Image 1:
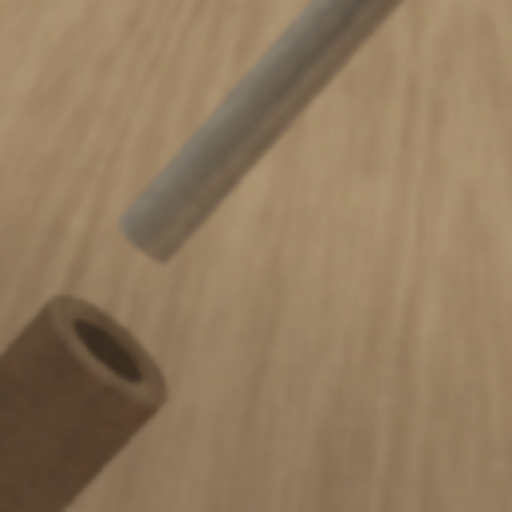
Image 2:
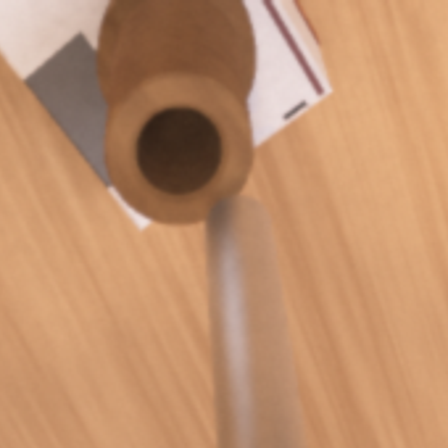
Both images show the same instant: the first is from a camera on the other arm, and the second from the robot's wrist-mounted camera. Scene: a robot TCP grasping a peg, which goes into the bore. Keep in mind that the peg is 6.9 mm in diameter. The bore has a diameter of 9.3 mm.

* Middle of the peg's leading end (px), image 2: (237, 228)
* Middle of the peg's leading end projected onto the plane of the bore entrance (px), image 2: (233, 187)
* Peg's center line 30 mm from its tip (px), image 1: (336, 24)
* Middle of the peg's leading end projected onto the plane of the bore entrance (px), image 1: (86, 304)
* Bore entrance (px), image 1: (110, 347)
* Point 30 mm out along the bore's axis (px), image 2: (182, 299)
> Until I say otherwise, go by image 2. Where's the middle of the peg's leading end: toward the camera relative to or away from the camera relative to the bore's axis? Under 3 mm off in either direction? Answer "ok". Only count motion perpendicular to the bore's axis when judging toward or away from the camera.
Away
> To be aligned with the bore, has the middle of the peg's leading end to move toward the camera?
Yes
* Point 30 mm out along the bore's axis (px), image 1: (304, 133)
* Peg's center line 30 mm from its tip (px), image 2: (256, 398)
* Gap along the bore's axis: 9.5 mm
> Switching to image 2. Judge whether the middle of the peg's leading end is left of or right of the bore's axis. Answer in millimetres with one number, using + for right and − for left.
5.5
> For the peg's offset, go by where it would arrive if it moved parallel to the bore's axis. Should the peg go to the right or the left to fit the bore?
It should go to the left.
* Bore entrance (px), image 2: (179, 154)
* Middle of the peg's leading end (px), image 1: (143, 240)
